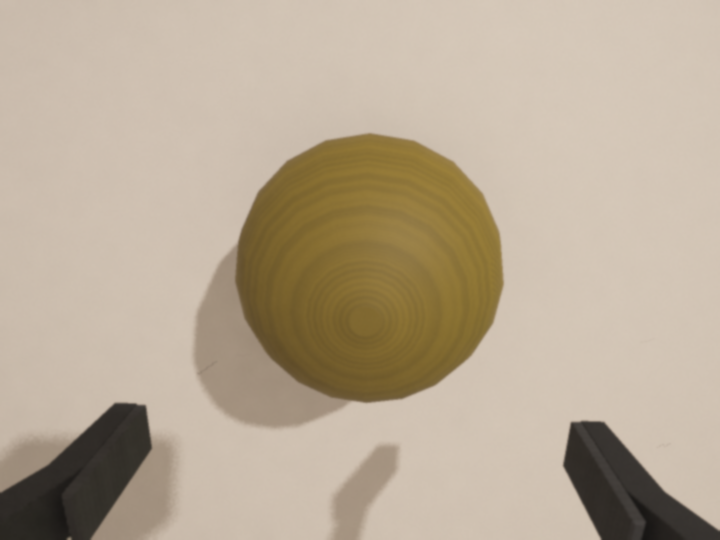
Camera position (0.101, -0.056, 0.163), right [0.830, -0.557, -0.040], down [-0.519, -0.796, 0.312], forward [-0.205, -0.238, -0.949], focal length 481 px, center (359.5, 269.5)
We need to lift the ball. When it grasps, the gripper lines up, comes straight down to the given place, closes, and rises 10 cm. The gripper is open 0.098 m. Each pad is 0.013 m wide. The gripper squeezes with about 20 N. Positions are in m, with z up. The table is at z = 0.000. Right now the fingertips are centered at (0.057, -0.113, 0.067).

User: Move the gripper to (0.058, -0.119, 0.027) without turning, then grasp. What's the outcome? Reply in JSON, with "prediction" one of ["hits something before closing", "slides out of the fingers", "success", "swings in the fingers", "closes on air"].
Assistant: {"prediction": "slides out of the fingers"}

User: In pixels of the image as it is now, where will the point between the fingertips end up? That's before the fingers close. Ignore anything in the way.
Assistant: (374, 363)

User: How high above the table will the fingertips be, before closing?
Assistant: 0.027 m

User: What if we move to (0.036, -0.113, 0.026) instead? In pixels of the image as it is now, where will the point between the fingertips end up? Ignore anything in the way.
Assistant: (308, 382)

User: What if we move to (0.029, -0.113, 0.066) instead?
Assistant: (263, 479)

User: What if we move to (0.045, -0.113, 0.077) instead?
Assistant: (309, 486)
